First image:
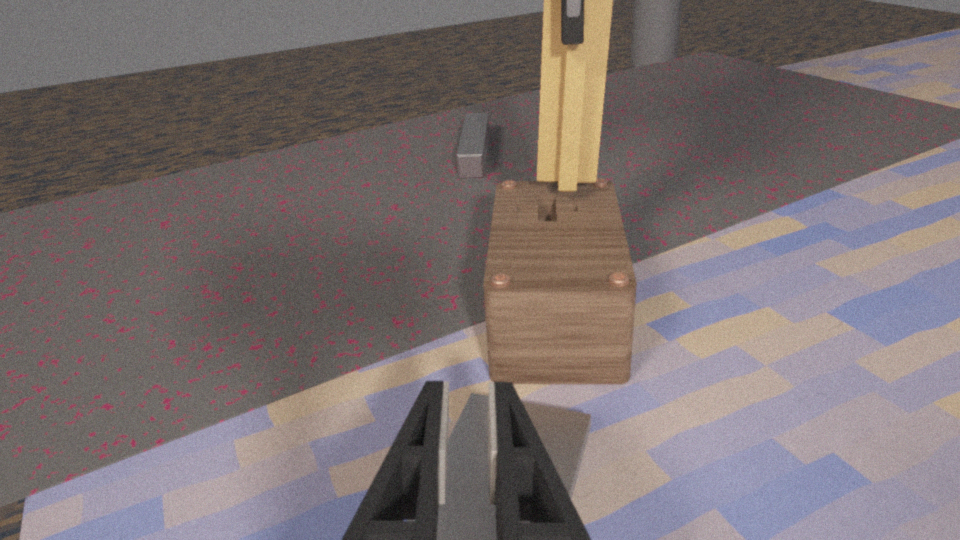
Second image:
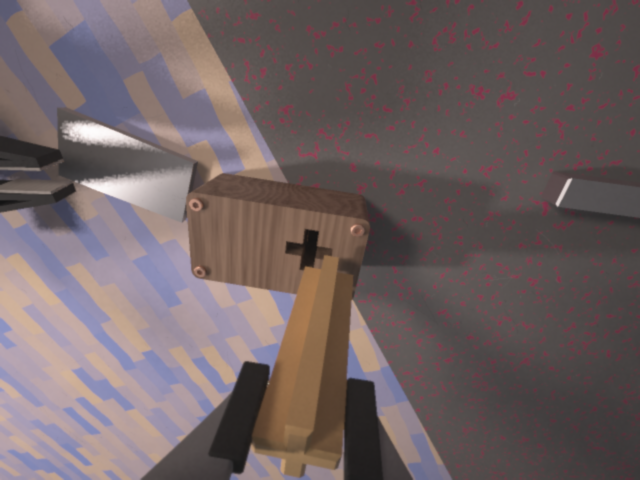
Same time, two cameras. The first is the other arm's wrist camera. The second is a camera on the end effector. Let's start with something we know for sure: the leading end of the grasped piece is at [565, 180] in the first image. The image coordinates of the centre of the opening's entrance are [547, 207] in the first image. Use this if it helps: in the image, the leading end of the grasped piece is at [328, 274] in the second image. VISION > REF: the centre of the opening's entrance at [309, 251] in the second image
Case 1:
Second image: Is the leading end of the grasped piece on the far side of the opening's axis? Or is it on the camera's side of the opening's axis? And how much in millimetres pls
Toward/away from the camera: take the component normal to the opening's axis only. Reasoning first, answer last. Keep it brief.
The second image: tip at [328, 274], opening at [309, 251]
The first image: tip at [565, 180], opening at [547, 207]
Let g be the gap along the axis, d the offset away from the second image's camera, and s the offset to the right in the second image
s ≈ 11.4 mm
In the second image it looks 9.0 mm out along the axis: 0.49 g + 0.87 d - 0.07 s = 9.0
In the first image it looks 10.9 mm out along the axis: 0.9 g + 0.43 s = 10.9
Solving: g = 6.7 mm, d = 7.5 mm
Answer: Far side, 7.5 mm
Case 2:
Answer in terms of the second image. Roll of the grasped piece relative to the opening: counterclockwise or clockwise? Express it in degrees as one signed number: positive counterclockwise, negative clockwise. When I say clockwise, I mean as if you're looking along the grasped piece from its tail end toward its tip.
1
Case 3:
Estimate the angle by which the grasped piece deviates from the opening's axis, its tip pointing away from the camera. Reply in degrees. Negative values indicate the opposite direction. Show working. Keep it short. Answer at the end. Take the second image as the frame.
If it were straight, the grasped piece would be seen about 33° from end-on
It's seen about 36° from end-on
Its tail end leans 36 - 33 = 3° away from the camera, so its tip points towards the camera
Answer: -3
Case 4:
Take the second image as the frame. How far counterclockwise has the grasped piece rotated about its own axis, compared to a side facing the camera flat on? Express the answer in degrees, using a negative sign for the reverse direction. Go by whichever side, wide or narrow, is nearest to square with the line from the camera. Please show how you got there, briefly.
Across its tip, its midline runs from [307, 271] to [349, 278]
Square to the camera, that would run from [307, 270] to [349, 279]
So it's rolled about 1° counterclockwise
Answer: 1
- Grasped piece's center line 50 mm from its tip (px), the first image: [574, 54]
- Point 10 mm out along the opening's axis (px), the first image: [547, 184]
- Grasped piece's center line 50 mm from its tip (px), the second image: [312, 360]
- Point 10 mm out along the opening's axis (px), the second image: [306, 261]
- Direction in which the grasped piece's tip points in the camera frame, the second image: [0.13, -0.48, 0.87]
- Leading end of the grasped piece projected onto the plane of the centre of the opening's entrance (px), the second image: [329, 267]
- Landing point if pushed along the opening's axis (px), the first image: [565, 195]
